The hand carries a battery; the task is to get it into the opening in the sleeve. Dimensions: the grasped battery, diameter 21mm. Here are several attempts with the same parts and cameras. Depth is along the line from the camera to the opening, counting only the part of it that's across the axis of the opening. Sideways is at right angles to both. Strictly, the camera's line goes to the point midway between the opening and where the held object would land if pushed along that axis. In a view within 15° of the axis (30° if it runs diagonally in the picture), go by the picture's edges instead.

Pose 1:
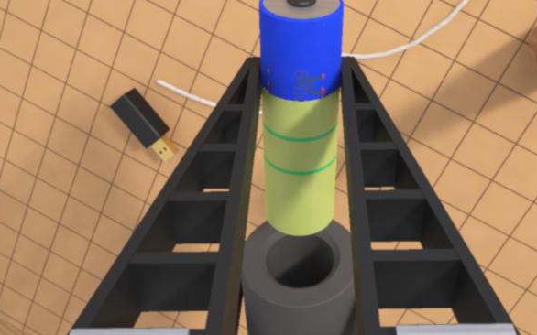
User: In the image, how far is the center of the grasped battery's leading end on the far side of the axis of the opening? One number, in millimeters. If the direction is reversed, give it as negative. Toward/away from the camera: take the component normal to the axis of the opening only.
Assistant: -4
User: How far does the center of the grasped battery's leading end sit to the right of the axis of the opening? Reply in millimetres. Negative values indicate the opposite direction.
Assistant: 0
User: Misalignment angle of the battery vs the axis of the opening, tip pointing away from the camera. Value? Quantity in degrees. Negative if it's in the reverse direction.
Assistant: -1.6
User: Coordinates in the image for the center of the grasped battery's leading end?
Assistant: (299, 211)
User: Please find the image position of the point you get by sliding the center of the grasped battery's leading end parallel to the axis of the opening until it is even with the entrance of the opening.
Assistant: (301, 265)
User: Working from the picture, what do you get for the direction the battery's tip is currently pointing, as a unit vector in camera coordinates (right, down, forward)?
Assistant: [-0.02, 0.85, 0.52]
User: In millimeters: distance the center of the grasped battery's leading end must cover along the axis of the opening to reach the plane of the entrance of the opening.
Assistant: 25 mm

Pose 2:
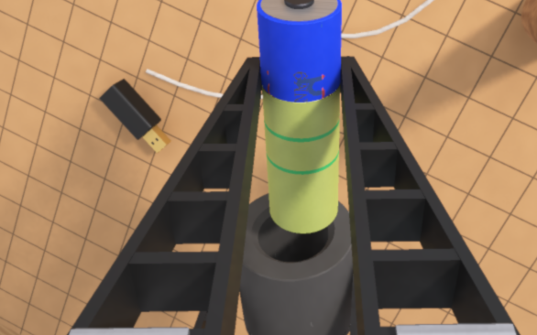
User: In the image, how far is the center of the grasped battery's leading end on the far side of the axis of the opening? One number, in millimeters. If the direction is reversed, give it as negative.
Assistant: -4
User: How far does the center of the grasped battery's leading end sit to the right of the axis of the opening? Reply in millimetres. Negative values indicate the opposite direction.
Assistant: 4
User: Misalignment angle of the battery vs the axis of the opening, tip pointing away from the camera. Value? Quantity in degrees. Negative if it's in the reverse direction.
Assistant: 0.7
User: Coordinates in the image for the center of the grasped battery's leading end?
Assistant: (303, 208)
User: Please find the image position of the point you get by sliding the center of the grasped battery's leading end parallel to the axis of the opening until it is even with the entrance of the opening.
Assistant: (305, 237)
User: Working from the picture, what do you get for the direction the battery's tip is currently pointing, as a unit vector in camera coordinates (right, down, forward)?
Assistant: [0.00, 0.84, 0.54]
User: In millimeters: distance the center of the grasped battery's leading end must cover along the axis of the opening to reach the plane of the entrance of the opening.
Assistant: 13 mm

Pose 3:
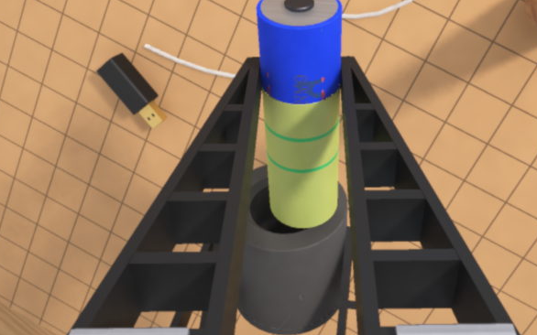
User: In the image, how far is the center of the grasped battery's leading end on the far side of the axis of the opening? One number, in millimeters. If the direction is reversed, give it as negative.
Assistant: -5
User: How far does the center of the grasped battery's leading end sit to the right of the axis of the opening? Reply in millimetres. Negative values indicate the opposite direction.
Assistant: 6
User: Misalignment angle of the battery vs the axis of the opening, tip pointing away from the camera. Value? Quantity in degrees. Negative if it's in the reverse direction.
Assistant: 3.2
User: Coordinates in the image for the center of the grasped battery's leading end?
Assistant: (303, 202)
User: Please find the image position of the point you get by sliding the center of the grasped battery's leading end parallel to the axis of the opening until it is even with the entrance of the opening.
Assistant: (304, 211)
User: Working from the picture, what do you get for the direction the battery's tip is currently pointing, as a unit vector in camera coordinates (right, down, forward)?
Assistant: [0.00, 0.81, 0.59]
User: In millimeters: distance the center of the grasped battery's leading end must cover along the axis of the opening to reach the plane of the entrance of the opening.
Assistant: 4 mm

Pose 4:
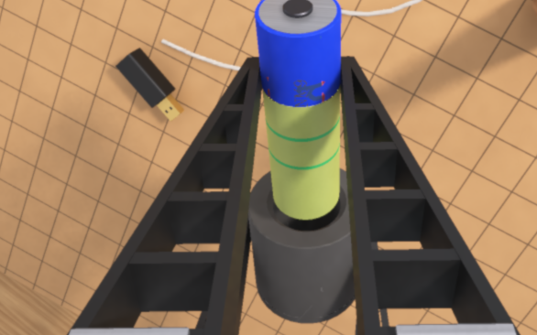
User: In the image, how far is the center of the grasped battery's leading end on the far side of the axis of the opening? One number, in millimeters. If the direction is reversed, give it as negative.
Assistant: -8
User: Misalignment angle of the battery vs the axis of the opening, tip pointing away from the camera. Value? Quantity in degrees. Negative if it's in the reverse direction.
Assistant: 5.4
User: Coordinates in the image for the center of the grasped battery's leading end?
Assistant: (306, 192)
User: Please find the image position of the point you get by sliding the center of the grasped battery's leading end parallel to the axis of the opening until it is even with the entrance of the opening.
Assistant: (307, 219)
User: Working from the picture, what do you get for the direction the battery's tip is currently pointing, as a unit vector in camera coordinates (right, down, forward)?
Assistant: [0.02, 0.76, 0.65]
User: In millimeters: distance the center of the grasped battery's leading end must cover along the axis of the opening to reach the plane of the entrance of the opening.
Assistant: 12 mm

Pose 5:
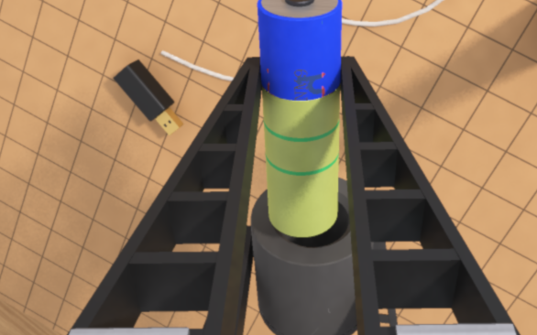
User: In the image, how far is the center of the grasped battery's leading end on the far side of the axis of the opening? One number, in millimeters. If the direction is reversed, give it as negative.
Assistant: -6
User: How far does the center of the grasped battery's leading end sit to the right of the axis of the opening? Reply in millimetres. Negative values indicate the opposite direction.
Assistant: -3
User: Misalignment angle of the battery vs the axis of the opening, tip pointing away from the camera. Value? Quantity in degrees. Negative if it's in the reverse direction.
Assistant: -2.5
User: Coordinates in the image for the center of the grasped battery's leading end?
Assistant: (303, 212)
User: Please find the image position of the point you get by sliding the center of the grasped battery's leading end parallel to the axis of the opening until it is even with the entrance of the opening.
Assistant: (303, 230)
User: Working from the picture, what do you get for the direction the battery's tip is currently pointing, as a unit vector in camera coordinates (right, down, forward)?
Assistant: [0.00, 0.86, 0.51]
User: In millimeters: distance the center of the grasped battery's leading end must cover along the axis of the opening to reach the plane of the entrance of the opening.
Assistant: 8 mm

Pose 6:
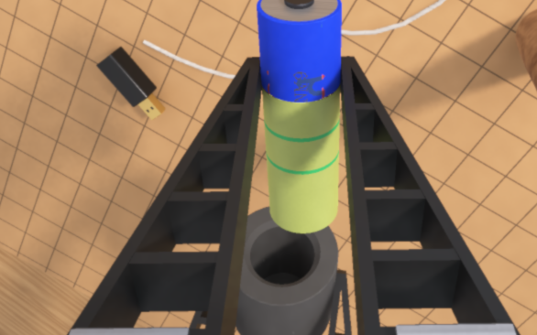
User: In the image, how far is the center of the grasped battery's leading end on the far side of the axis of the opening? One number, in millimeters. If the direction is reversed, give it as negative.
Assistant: -6
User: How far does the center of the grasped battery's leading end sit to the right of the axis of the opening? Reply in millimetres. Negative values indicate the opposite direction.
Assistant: 7
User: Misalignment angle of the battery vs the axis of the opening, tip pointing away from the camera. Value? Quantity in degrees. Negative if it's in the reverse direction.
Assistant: -10.3
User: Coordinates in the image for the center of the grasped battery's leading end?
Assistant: (303, 208)
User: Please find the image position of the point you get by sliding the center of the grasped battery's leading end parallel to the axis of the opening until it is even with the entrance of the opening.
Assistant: (300, 267)
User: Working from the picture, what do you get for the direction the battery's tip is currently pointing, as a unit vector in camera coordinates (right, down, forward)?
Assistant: [0.00, 0.84, 0.54]
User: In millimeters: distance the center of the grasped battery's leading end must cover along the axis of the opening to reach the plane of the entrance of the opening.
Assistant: 36 mm

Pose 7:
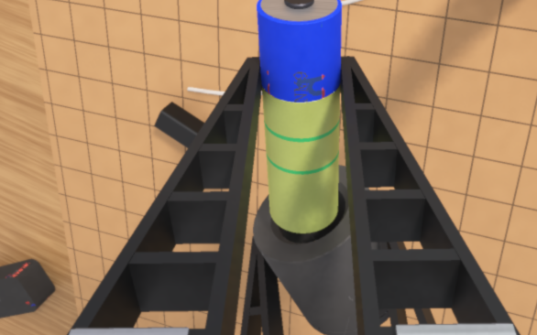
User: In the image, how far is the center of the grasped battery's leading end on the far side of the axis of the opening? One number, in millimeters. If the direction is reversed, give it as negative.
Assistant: -4
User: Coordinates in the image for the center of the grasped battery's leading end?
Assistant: (303, 208)
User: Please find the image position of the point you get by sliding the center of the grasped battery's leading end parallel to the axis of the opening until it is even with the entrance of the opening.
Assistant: (310, 220)
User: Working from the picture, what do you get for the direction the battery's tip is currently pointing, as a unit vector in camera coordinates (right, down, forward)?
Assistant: [0.00, 0.84, 0.54]
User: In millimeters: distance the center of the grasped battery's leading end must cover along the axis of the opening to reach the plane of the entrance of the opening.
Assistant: 6 mm

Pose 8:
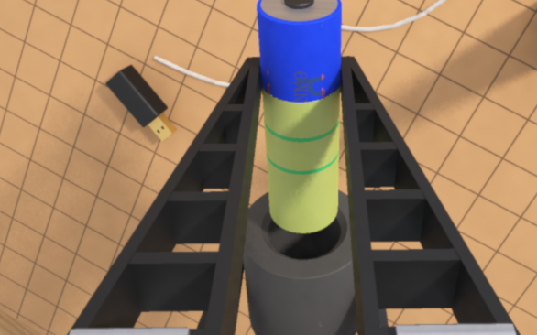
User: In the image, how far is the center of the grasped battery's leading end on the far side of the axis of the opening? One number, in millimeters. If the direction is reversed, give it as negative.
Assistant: 0
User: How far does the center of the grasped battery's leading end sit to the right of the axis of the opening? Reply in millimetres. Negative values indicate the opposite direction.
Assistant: 0
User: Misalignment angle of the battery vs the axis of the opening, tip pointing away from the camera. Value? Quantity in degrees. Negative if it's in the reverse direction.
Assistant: 0.0
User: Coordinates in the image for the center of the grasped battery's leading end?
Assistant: (303, 208)
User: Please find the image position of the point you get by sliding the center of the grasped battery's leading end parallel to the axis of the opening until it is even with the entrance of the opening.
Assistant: (304, 225)
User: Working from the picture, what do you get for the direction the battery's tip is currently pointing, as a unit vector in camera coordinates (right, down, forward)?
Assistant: [0.00, 0.84, 0.54]
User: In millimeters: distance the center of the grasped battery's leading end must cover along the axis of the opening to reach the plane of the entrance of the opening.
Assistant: 8 mm
